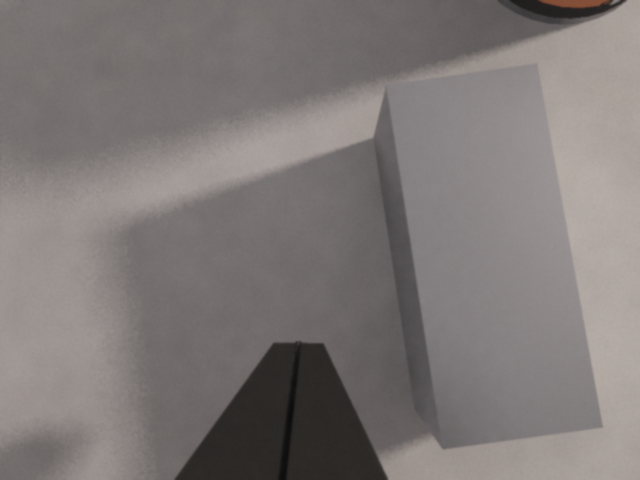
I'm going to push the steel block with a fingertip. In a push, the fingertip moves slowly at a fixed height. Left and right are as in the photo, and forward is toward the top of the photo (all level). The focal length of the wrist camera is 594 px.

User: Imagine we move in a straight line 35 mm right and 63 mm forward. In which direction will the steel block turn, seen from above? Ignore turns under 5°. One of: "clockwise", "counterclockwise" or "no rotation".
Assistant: clockwise

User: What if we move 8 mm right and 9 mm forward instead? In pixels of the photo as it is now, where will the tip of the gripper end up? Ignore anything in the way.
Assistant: [326, 319]

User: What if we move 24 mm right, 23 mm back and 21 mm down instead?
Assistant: [378, 417]
